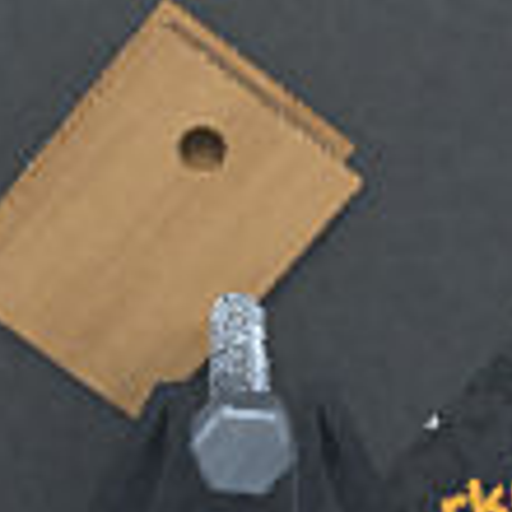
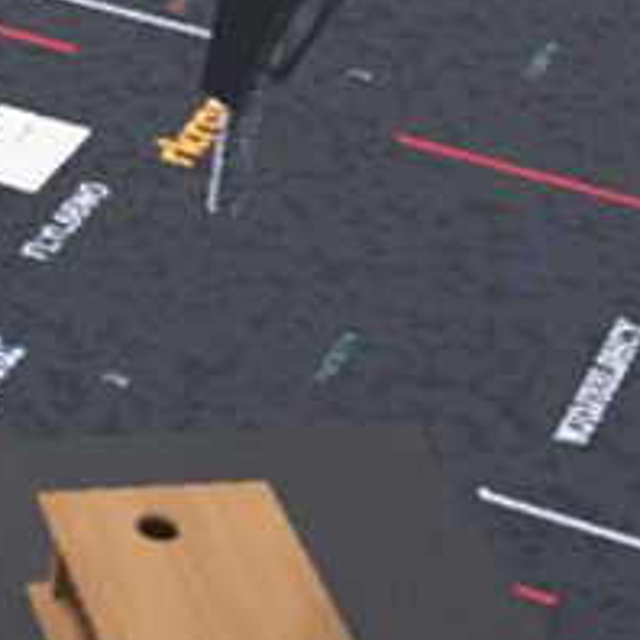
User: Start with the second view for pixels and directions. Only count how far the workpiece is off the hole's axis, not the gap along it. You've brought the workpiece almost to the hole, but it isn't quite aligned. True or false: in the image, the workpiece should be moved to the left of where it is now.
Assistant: True
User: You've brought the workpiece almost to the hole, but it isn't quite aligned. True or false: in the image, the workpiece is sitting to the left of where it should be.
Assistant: False
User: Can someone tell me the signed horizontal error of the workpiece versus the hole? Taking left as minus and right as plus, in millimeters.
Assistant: +4 mm
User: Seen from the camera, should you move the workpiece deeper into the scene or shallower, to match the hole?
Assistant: Shallower
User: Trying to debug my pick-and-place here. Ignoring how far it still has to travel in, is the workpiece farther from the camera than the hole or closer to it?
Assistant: Farther
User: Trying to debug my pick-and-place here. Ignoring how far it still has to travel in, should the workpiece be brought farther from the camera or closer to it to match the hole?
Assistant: Closer
